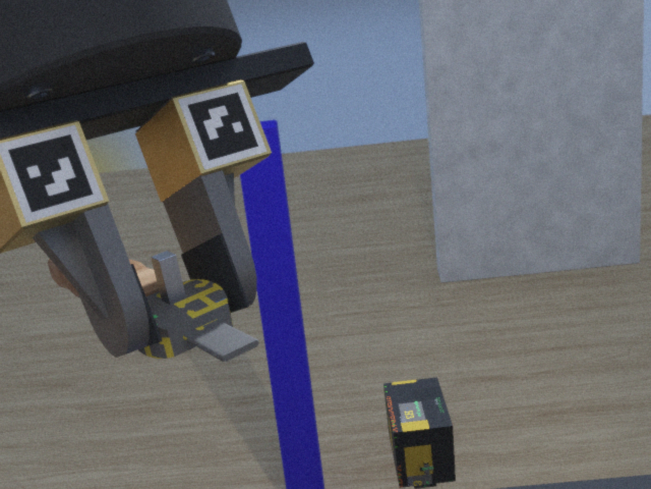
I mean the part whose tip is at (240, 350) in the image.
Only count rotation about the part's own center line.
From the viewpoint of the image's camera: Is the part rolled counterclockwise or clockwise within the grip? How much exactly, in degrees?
counterclockwise, 3°

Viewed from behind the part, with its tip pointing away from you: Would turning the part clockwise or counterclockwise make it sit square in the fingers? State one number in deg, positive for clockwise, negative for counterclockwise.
-3

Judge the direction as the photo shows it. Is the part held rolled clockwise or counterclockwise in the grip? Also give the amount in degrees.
counterclockwise, 3°
